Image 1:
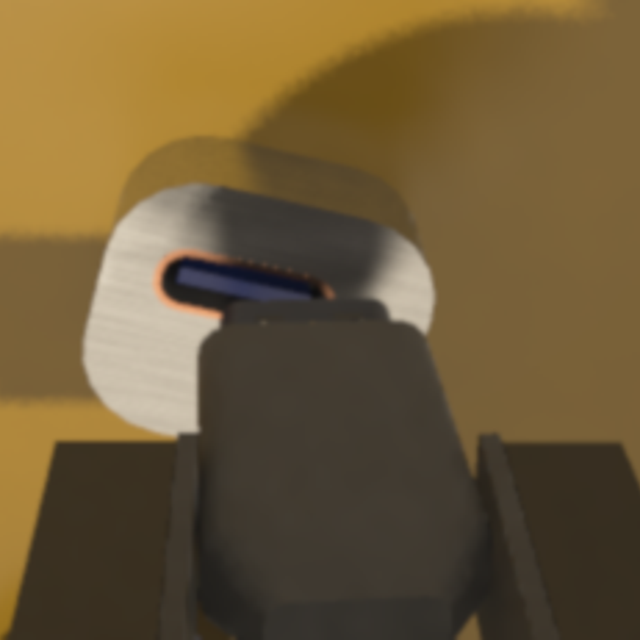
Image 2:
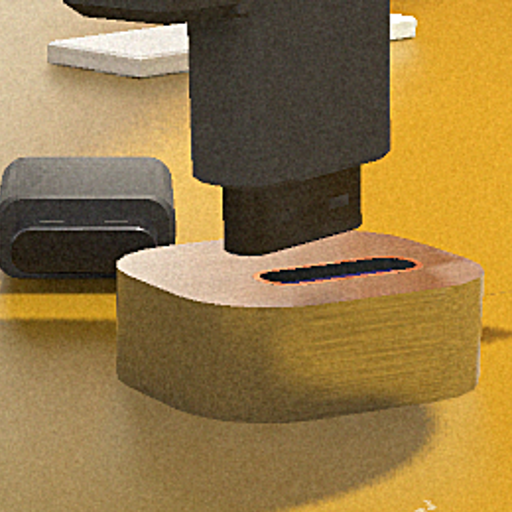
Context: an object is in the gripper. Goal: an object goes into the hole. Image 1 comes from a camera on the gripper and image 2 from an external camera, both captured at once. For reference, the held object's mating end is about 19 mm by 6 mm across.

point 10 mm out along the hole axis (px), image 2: (341, 182)
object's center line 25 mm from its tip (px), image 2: (289, 10)
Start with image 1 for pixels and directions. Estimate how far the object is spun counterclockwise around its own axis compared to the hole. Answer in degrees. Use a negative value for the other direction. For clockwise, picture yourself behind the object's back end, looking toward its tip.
14
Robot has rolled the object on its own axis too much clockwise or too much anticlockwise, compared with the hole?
anticlockwise
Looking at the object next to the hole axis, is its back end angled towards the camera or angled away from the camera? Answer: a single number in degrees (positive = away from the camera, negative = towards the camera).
1
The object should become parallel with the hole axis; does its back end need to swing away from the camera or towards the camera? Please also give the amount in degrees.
towards, 1 degree
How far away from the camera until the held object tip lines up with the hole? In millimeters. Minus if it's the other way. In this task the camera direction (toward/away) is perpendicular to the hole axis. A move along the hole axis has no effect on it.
-1.0
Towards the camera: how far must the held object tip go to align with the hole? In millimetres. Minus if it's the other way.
1.0
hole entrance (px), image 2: (338, 270)
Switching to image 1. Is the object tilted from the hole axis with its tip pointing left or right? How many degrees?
left, 3 degrees
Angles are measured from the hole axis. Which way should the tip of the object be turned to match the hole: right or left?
Right
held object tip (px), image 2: (293, 238)
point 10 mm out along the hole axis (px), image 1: (244, 345)
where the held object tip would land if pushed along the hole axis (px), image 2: (292, 279)
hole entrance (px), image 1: (244, 293)
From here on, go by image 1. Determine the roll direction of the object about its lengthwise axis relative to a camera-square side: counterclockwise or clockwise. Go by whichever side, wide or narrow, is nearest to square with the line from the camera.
clockwise
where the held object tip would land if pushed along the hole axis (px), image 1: (303, 298)
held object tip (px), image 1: (304, 321)
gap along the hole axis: 4.6 mm
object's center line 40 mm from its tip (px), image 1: (355, 623)
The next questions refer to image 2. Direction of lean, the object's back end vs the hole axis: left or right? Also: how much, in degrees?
left, 2 degrees
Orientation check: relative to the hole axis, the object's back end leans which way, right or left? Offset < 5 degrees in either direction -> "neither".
neither
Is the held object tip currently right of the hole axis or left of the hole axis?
left
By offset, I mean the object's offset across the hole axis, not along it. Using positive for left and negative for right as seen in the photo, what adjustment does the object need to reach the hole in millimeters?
-5.1 mm
